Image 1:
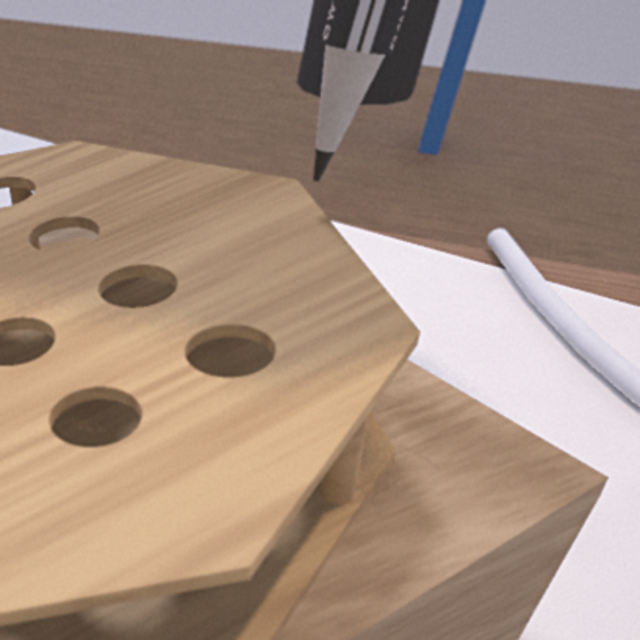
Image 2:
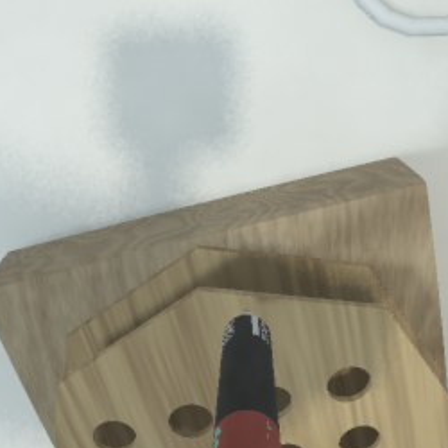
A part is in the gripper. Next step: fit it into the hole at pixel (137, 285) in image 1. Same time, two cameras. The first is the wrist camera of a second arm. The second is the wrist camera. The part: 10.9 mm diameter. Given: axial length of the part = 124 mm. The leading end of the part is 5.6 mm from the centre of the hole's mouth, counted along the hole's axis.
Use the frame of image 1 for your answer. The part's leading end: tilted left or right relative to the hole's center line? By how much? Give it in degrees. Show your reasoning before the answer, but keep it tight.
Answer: Leading end at (316, 180)
20 mm back along its center line: (354, 53)
If it were straight, that would be at (327, 59)
The difference has a component of 29.3 px right
At about 6.71 px/mm, that's 29.3 / 6.71 = 4.4 mm
Its tail end leans asin(4.4 / 20) = 13° that way, so its leading end points left
Answer: Left, 13°
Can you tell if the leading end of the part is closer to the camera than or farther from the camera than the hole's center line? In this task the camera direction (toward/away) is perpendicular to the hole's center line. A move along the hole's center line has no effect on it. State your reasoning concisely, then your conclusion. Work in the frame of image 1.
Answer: Image 1: leading end at (316, 180), hole at (137, 285)
Image 2: leading end at (246, 311), hole at (269, 403)
Let g be the gap along the axis, d the offset away from image 1's camera, and s the offset to the right in image 1
s ≈ 29.1 mm
In image 1 it looks 14.9 mm out along the axis: 0.85 g + 0.53 d - 0.06 s = 14.9
In image 2 it looks -24.3 mm out along the axis: 0.65 g - 0.44 d - 0.62 s = -24.3
Solving: g = 5.6 mm, d = 22.5 mm
Answer: Farther
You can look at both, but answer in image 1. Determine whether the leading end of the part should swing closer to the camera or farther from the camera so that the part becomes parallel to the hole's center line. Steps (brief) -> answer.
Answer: If it were straight, the part would be seen about 64° from end-on
It's seen about 77° from end-on
Its tail end leans 77 - 64 = 13° farther from the camera, so its leading end points closer to the camera
Answer: Farther
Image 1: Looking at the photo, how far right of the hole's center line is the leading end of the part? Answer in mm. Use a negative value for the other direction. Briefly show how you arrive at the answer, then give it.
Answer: Leading end at (316, 180), hole at (137, 285)
Gap along the axis ≈ 5.6 mm
Pushed straight in, it lands at (313, 210)
Its miss has a component of 174.1 px right
Scale that way ≈ 5.98 px/mm
Offset = 174.1 / 5.98 = 29.1 mm
Answer: 29.1
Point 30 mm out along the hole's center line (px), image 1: (126, 103)
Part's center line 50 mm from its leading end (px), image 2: (246, 384)
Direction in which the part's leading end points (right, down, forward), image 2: [0.00, -0.20, 0.98]
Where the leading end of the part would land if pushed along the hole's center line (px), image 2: (245, 299)
